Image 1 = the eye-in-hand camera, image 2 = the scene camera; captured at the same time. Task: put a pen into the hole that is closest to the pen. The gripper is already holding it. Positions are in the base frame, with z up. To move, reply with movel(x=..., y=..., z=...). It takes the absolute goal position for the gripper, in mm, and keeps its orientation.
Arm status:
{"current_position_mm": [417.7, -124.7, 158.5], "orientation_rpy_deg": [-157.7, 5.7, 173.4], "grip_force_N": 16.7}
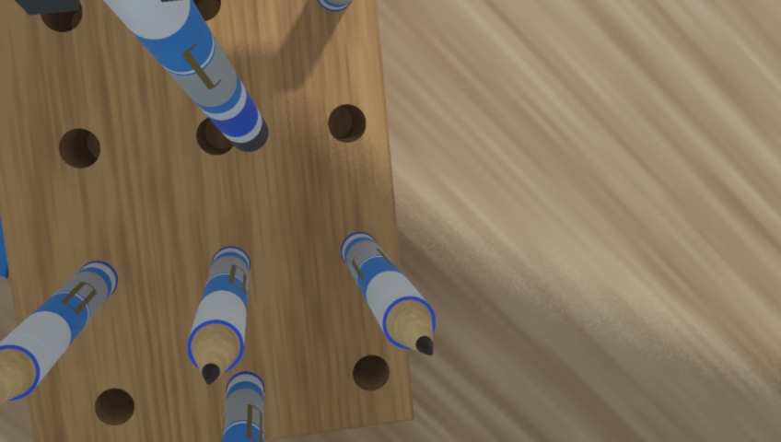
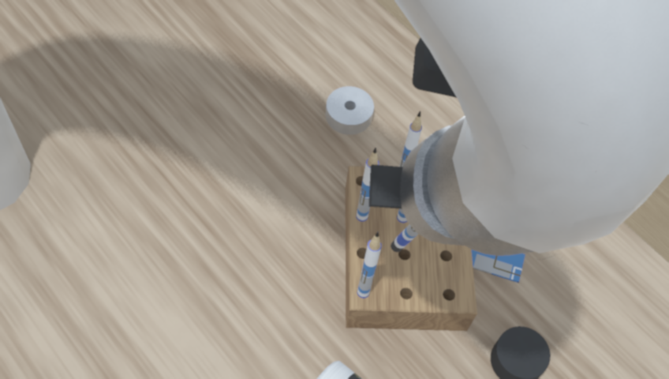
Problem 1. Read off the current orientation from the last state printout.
[-157.7, 5.7, 173.4]

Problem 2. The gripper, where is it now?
[417.7, -124.7, 158.5]
